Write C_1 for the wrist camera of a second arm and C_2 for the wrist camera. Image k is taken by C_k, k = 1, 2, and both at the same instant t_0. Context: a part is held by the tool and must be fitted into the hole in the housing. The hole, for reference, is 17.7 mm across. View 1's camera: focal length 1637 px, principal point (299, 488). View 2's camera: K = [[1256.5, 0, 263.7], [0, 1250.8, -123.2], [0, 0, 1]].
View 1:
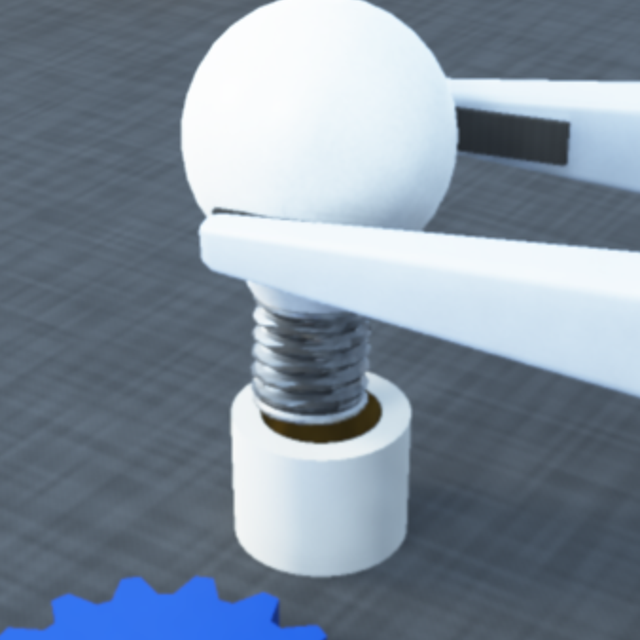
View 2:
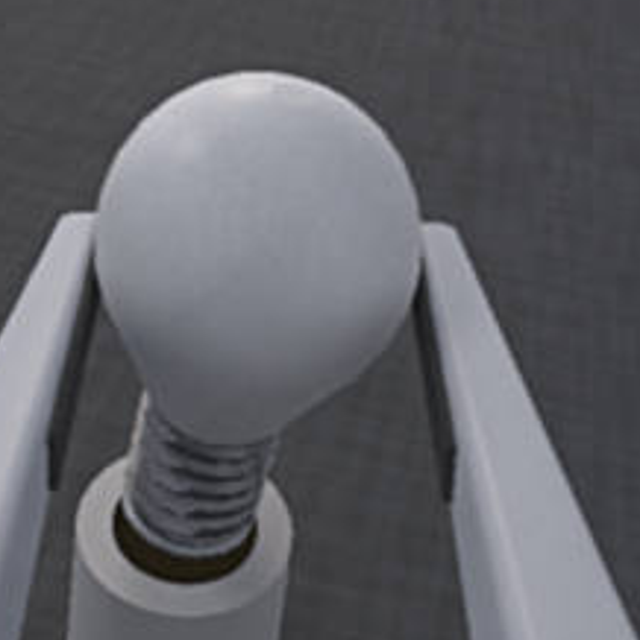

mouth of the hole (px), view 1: (321, 410)
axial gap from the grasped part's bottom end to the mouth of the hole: 1.1 mm
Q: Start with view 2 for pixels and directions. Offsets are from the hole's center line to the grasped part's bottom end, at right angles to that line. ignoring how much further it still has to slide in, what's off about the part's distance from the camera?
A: it's too far
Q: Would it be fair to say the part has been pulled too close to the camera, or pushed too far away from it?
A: pushed
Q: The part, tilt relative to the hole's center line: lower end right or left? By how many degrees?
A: left, 7°
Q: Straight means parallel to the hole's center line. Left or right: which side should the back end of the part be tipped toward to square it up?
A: Left
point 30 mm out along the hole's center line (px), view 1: (321, 218)
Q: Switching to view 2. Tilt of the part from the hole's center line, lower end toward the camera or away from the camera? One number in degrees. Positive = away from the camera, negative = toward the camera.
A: 0
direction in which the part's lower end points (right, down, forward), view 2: [-0.22, 0.93, 0.29]
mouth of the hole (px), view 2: (185, 524)
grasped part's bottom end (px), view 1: (309, 401)
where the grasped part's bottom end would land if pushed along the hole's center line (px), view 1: (309, 408)
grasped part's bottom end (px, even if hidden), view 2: (187, 504)
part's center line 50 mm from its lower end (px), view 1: (323, 50)
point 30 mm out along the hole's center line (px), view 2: (207, 312)
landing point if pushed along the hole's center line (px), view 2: (186, 511)
